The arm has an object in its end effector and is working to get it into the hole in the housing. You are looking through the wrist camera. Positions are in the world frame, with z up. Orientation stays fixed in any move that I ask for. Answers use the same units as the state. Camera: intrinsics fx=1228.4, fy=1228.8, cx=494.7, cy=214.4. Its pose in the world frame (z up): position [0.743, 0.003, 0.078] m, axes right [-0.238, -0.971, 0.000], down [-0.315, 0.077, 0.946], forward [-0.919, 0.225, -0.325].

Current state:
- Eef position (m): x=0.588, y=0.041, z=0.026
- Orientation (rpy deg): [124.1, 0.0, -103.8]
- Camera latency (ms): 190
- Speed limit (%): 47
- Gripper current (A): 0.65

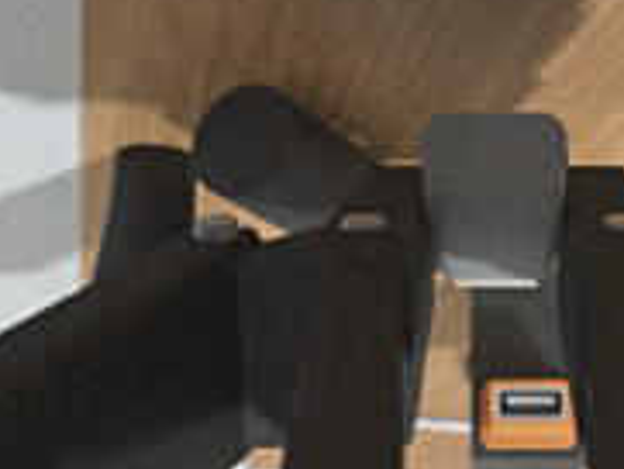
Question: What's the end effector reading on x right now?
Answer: 0.588
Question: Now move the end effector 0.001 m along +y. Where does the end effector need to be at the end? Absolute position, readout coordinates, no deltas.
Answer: x=0.588, y=0.042, z=0.026
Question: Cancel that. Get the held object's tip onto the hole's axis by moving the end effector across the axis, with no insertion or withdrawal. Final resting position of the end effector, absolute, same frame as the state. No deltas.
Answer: x=0.586, y=0.034, z=0.033
